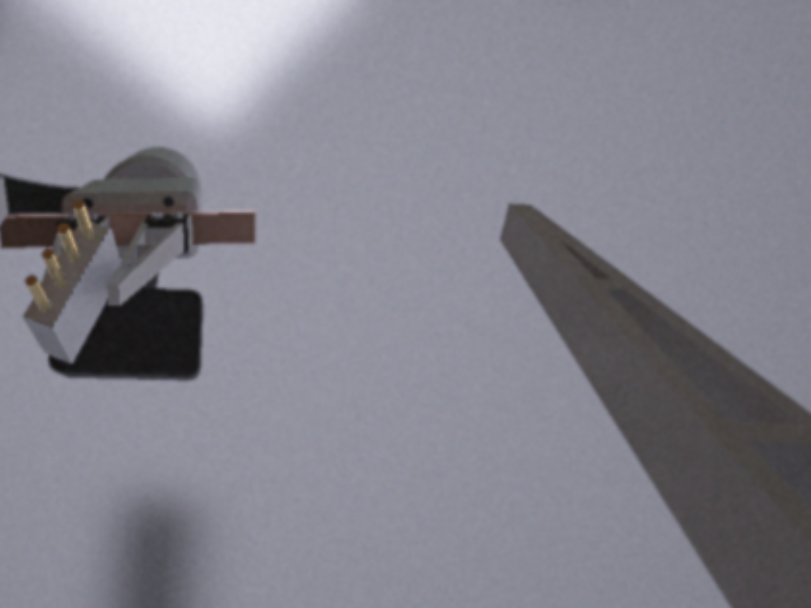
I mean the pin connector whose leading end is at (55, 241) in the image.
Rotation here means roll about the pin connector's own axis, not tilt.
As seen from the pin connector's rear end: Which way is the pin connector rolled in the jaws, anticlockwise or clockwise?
anticlockwise
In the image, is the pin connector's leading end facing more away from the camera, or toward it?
toward
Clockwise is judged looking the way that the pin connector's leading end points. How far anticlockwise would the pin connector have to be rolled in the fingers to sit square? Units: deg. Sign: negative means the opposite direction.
-23
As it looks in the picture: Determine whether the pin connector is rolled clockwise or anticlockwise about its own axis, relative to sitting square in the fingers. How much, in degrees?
clockwise, 23 degrees
